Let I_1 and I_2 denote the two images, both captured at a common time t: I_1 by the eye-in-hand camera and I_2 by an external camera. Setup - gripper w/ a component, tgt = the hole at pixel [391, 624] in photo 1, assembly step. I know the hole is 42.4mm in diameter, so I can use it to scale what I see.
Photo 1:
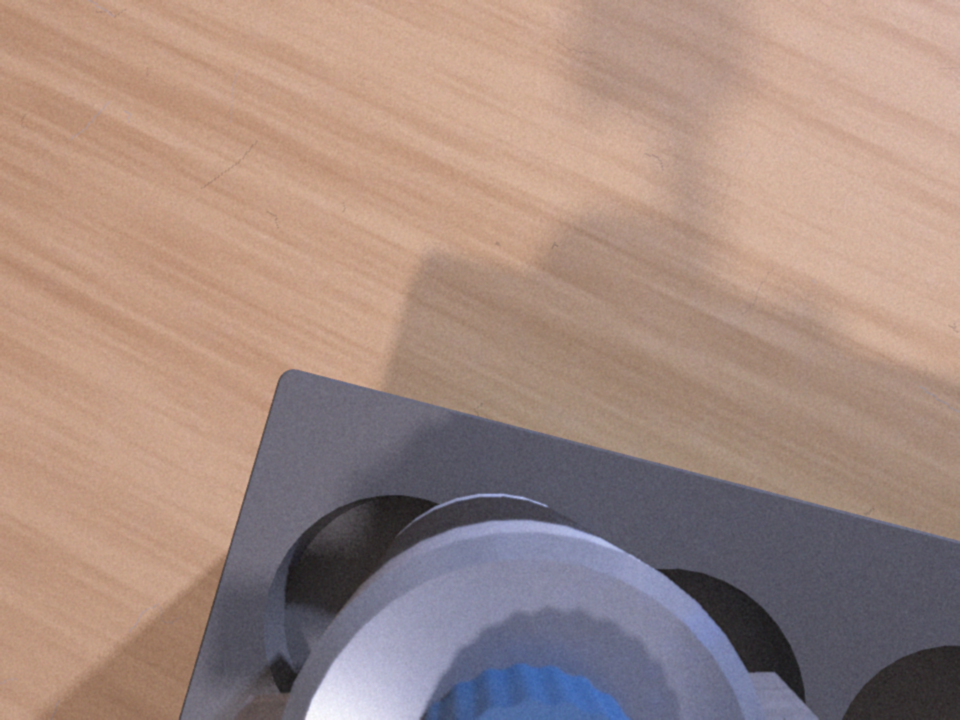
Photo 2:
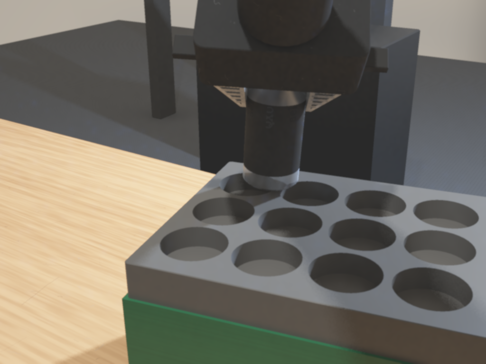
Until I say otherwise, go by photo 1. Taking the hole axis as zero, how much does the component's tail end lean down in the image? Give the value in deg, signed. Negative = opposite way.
4
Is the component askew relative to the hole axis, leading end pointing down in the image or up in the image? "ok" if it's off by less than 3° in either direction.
Up
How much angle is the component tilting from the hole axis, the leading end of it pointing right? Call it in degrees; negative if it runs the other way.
-4
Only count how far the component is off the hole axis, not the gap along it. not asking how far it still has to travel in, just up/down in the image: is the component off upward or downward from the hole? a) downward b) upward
b
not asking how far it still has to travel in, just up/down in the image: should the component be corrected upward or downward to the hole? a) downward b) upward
a
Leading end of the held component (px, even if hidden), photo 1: [491, 622]
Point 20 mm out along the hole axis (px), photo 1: [374, 639]
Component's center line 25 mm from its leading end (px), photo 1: [497, 653]
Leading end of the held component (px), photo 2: [270, 178]
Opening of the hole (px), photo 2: [247, 183]
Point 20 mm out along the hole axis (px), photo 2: [247, 159]
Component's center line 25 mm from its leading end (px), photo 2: [272, 148]
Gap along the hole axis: 4.5 mm
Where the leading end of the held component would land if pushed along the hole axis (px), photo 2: [270, 184]
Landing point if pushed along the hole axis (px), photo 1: [492, 619]
